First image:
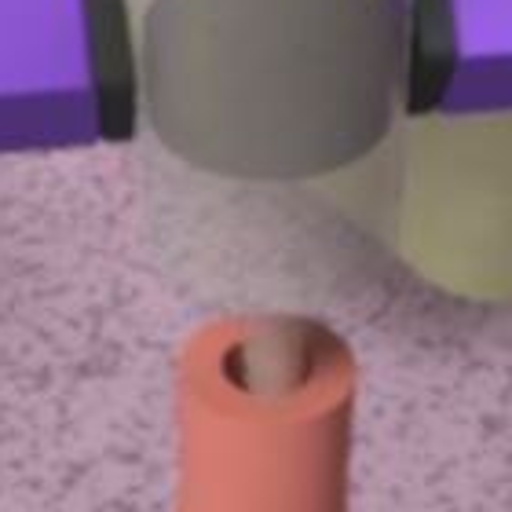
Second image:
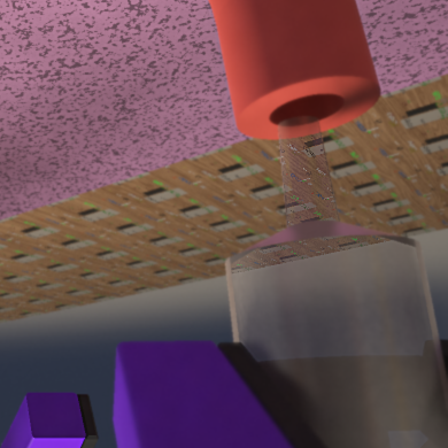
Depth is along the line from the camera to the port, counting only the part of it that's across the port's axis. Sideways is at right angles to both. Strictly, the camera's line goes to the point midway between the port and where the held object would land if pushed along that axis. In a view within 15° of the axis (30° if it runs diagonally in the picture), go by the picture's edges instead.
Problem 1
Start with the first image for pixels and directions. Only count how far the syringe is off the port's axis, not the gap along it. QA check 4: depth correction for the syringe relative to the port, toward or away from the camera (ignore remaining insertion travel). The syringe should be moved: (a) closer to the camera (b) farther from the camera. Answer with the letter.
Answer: b
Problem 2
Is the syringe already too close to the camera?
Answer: Yes
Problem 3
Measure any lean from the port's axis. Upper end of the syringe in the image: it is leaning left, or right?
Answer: left
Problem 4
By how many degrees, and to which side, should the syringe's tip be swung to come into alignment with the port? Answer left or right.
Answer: 2 degrees, left
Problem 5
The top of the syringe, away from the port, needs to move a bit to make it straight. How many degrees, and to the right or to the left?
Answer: 2° to the right
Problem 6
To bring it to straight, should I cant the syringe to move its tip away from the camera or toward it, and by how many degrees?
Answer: Tip toward the camera, 4°
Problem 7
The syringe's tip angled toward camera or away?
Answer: away
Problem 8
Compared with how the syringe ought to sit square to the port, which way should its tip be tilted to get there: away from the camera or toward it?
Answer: Toward it
